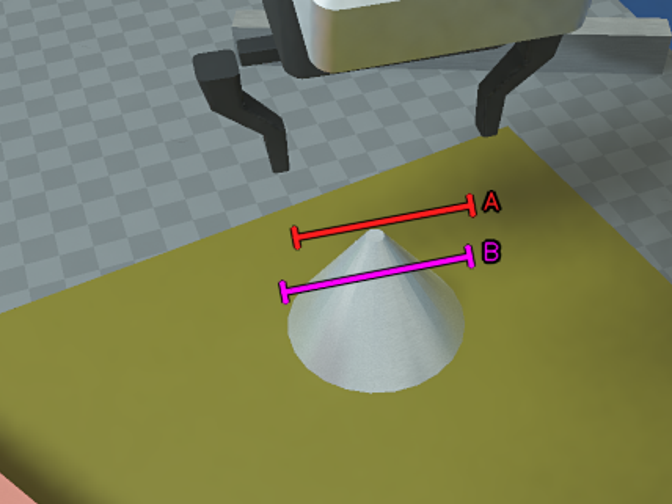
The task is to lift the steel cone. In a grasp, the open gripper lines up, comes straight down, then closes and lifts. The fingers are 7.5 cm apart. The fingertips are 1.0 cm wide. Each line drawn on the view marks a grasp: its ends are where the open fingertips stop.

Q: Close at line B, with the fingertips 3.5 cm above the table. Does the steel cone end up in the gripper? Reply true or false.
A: false
